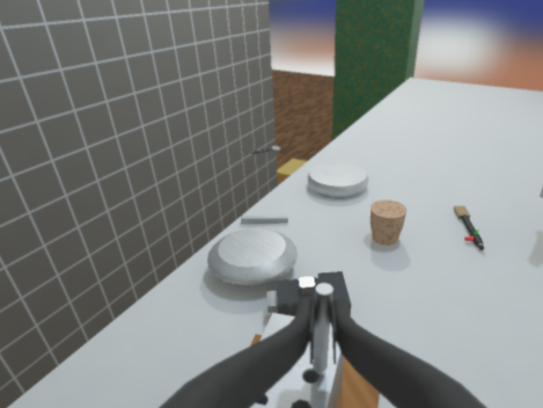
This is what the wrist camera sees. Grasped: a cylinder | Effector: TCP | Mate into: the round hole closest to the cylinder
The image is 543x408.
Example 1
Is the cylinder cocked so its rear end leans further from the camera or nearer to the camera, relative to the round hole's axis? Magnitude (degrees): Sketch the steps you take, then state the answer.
If it were straight, the cylinder would be seen about 38° from end-on
It's seen about 40° from end-on
Its rear end leans 40 - 38 = 2° further from the camera, so its tip points nearer to the camera
=> 2° further
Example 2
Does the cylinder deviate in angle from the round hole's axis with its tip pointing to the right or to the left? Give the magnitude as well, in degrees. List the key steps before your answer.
Tip at (320, 366)
30 mm back along its center line: (323, 313)
If it were straight, that would be at (320, 315)
The difference has a component of 2.2 px to the right
At about 2.57 px/mm, that's 2.2 / 2.57 = 0.9 mm
Its rear end leans asin(0.9 / 30) = 2° that way, so its tip points to the left
=> 2° left
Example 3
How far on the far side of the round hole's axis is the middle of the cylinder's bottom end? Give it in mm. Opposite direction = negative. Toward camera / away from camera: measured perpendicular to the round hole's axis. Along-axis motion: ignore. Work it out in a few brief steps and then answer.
Tip at (320, 366), round hole at (310, 375)
Gap along the axis ≈ 3.1 mm
Pushed straight in, it lands at (319, 370)
Its miss has a component of 4.7 px further from the camera
Scale that way ≈ 1.98 px/mm
Offset = 4.7 / 1.98 = 2.4 mm
=> 2.4
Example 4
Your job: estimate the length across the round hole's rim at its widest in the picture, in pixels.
15
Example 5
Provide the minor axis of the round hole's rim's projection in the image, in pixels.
13
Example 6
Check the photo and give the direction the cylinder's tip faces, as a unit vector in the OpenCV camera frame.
[-0.04, 0.86, 0.51]
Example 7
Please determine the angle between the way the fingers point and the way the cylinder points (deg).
69
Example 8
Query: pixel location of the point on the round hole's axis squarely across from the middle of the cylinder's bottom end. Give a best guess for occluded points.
(310, 370)
